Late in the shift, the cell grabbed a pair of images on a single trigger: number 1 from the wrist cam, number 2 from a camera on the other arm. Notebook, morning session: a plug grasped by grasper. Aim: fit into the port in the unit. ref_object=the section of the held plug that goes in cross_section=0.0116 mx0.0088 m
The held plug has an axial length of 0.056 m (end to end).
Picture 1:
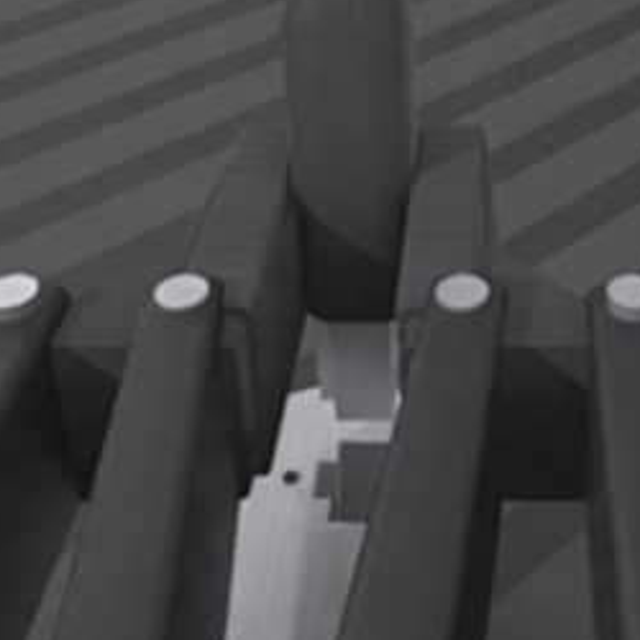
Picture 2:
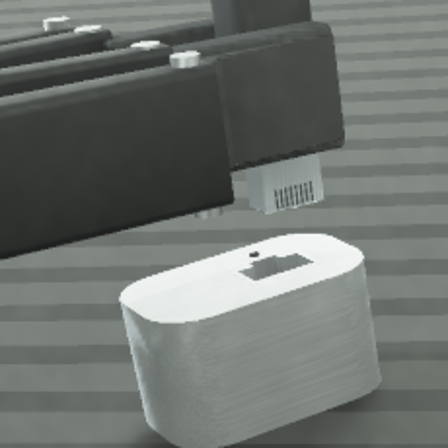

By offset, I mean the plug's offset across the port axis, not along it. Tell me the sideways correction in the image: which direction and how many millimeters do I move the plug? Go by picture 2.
Left, 3.8 mm

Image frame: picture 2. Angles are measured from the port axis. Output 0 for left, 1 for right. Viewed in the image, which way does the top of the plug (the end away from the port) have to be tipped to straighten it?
0

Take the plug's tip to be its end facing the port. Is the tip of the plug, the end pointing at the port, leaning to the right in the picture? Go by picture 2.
No

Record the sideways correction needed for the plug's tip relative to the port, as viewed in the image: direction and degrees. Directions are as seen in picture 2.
Right, 2°

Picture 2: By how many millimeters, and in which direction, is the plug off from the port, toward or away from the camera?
1.3 mm away from the camera

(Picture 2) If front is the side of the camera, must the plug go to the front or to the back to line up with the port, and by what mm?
To the front, 1.3 mm.

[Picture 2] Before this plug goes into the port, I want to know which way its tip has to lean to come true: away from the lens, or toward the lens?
Away from the lens

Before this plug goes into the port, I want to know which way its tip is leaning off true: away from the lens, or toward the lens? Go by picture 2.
Toward the lens
